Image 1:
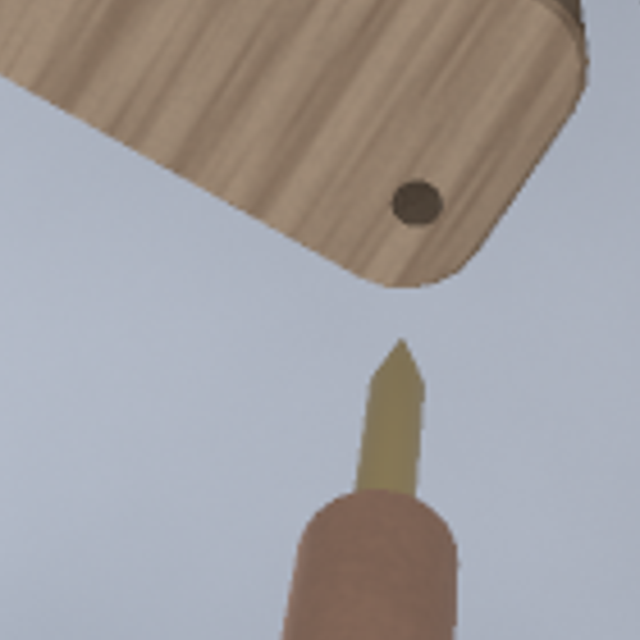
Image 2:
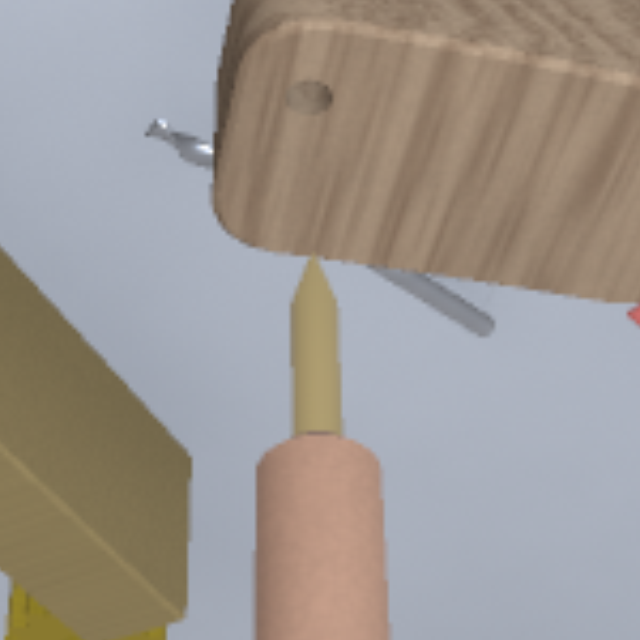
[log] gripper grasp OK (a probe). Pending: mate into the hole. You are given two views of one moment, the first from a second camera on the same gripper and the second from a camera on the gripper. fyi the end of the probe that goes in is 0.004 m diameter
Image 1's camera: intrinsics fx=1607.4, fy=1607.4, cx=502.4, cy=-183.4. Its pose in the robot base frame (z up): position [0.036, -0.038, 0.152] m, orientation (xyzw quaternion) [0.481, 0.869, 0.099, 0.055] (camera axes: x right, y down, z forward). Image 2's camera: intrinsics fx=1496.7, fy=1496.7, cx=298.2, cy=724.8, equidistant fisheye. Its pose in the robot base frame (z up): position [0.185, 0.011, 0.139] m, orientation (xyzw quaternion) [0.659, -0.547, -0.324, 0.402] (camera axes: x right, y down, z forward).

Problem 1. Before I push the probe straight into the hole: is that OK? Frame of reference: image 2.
Yes. It's lined up and straight, so slide it straight in.
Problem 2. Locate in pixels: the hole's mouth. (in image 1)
(417, 203)
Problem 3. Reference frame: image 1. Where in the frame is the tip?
(402, 342)
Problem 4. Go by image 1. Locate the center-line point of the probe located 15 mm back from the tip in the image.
(388, 466)
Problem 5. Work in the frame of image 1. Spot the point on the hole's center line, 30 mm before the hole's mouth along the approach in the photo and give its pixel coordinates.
(395, 399)
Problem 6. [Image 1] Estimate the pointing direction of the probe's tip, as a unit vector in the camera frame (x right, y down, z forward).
[0.00, -0.22, 0.97]
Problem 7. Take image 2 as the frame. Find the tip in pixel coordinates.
(313, 256)
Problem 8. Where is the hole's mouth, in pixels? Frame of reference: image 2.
(309, 97)
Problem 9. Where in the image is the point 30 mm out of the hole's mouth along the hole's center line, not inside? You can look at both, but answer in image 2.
(314, 316)
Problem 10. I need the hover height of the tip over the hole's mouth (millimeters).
22.7
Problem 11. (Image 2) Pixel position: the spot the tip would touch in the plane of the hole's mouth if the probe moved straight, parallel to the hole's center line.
(308, 97)
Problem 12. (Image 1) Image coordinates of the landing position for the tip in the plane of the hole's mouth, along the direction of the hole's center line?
(417, 203)
